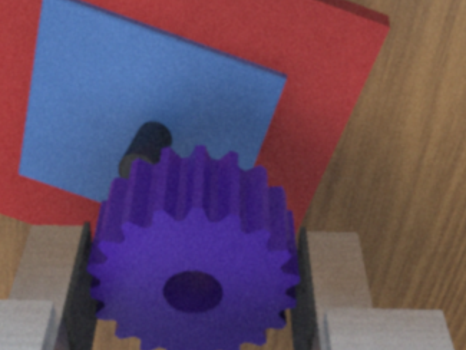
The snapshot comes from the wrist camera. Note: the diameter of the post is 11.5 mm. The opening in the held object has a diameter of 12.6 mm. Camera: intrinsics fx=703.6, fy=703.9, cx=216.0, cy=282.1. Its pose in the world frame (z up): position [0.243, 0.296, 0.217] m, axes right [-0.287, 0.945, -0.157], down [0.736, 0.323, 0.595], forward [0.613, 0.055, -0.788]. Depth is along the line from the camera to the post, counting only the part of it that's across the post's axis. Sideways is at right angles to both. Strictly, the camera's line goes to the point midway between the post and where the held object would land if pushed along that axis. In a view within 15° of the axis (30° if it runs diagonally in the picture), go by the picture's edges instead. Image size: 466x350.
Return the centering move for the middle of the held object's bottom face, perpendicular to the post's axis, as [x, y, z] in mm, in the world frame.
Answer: [18.0, -21.4, 0.0]
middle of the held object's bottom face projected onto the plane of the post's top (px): (224, 144)
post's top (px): (136, 173)
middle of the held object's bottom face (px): (196, 227)
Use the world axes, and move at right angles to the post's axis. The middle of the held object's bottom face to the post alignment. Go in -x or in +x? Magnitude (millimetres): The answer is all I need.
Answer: +x, 18.0 mm
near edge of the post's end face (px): (141, 160)
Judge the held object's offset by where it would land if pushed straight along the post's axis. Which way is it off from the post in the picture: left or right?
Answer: Right
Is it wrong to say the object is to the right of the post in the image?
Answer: No
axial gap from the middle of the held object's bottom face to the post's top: 42.7 mm
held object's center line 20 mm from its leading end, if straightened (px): (179, 279)
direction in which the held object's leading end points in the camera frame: [0.01, -0.69, 0.72]
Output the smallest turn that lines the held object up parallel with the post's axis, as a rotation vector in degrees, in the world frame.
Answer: [10, -4, 0]
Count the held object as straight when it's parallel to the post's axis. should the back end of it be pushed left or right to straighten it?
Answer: left
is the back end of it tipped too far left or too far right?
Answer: right
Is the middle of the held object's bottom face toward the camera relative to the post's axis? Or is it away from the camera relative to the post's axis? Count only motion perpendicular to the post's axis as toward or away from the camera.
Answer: toward
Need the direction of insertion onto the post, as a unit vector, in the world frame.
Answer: [0.00, 0.00, -1.00]
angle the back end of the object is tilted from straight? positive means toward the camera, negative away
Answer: -3.0°
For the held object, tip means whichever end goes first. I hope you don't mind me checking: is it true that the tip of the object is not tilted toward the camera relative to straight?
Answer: No
